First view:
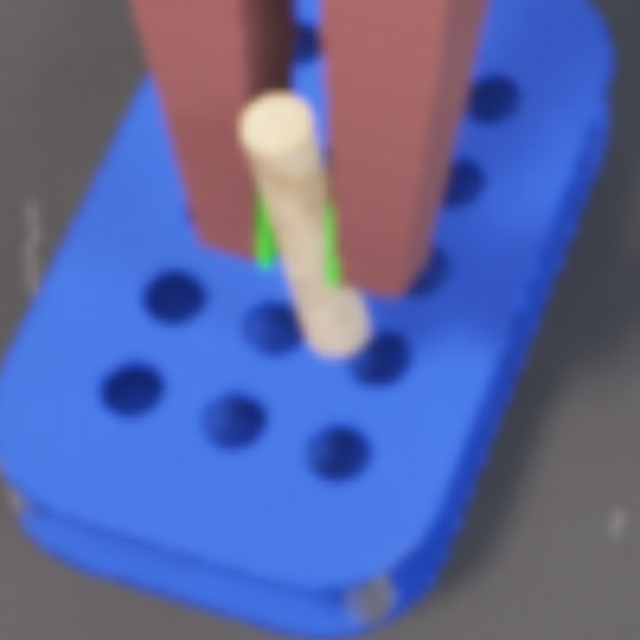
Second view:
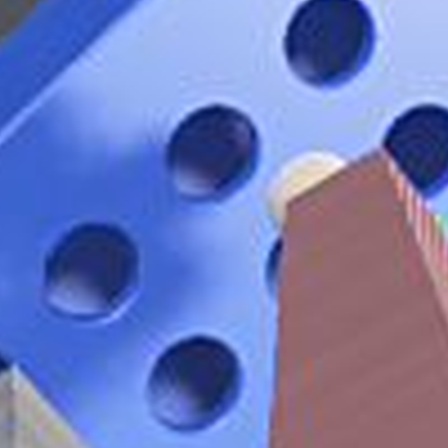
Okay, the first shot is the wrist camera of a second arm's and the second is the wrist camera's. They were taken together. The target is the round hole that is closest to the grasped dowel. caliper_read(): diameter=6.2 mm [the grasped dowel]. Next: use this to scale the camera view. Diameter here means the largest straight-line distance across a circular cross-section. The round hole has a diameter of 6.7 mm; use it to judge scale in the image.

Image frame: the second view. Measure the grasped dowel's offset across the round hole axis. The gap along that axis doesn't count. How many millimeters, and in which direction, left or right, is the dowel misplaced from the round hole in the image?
3.8 mm, right

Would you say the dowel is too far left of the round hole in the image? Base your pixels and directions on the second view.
No

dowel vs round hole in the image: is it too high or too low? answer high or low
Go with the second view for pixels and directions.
low

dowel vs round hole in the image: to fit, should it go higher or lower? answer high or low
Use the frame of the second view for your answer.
high
